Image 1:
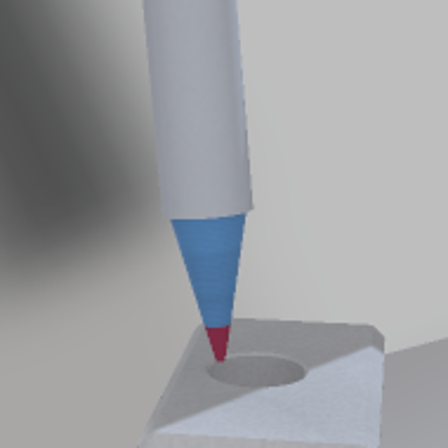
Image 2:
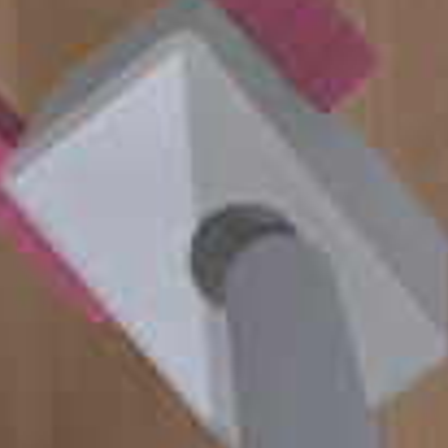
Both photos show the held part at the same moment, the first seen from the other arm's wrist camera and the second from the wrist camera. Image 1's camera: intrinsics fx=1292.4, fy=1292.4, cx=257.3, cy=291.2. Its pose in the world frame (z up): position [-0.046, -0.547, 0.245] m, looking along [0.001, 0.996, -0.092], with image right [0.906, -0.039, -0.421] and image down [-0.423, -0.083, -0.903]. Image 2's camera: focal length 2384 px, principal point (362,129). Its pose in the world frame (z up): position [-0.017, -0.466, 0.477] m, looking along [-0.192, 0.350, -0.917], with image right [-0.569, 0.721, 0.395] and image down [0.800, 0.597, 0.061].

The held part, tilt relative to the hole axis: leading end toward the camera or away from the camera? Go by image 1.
Toward
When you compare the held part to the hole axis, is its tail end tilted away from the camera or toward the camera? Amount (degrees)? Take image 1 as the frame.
5° away
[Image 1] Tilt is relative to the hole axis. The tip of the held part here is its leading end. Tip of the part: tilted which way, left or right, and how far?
5° to the right
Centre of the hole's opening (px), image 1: (257,369)
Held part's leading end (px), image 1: (220,360)
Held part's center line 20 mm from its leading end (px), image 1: (208,217)
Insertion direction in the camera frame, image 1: [-0.02, 0.96, 0.29]
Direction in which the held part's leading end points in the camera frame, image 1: [0.08, 0.98, 0.20]
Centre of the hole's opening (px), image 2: (246,260)
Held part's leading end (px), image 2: (270,231)
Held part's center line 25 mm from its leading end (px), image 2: (283,303)
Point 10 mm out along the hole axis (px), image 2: (238,289)
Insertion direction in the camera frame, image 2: [0.04, -0.27, 0.96]
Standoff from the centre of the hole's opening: 0.14 cm
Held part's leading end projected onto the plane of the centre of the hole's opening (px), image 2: (271,227)
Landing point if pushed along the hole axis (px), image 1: (220,370)
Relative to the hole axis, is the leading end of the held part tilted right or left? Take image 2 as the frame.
Left
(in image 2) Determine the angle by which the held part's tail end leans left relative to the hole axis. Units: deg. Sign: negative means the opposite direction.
-7
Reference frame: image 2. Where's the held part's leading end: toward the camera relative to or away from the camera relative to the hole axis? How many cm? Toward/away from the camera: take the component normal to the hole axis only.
0.47 cm toward
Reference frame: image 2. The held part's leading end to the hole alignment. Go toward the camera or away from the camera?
Away
